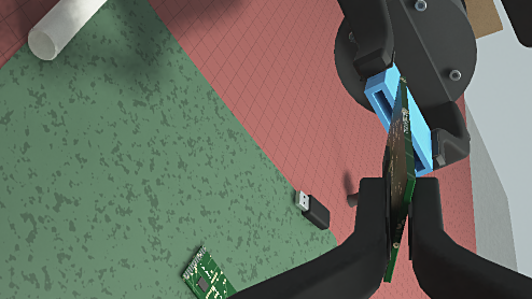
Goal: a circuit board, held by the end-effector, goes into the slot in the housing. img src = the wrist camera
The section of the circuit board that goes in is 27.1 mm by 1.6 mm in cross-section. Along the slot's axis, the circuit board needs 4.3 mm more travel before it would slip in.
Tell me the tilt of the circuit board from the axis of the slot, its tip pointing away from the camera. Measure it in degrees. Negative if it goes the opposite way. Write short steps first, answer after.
Tip at (393, 120)
30 mm back along its center line: (396, 181)
If it were straight, that would be at (388, 175)
The difference has a component of 4.6 px farther from the camera
At about 3.77 px/mm, that's 4.6 / 3.77 = 1.2 mm
Its tail end leans asin(1.2 / 30) = 2° that way, so its tip points closer to the camera
Answer: -2

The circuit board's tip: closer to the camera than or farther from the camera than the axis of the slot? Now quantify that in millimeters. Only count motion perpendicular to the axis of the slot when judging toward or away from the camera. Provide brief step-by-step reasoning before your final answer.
Tip at (393, 120), slot at (399, 132)
Gap along the axis ≈ 4.3 mm
Pushed straight in, it lands at (394, 113)
Its miss has a component of 18.2 px closer to the camera
Scale that way ≈ 3.14 px/mm
Offset = 18.2 / 3.14 = 5.8 mm
Answer: Closer, 5.8 mm

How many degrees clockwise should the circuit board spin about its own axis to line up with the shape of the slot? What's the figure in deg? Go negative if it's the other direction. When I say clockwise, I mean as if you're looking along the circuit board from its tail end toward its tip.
-37

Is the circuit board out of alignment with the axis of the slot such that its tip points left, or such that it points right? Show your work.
Tip at (393, 120)
30 mm back along its center line: (396, 181)
If it were straight, that would be at (388, 175)
The difference has a component of 8.2 px right
At about 4.43 px/mm, that's 8.2 / 4.43 = 1.9 mm
Its tail end leans asin(1.9 / 30) = 4° that way, so its tip points left
Answer: Left

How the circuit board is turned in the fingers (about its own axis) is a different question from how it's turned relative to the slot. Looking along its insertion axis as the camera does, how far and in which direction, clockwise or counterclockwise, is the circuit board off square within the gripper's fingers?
It's 11° clockwise off square in the fingers.

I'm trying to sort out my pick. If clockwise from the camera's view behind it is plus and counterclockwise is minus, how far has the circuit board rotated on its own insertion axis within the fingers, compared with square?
11°

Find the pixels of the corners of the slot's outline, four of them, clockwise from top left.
(372, 94), (381, 90), (424, 168), (416, 172)

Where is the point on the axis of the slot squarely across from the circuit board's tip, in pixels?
(399, 139)
